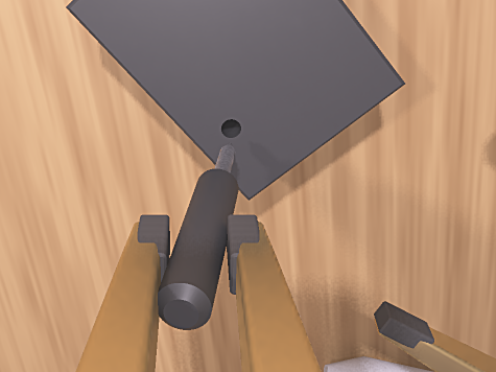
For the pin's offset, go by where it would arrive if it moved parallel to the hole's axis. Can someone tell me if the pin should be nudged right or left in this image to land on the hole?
It should be nudged right.
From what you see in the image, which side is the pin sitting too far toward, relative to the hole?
The left
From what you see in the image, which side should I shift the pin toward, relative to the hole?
The right
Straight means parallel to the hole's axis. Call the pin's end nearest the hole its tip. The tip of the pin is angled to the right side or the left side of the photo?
It is angled to the right side.
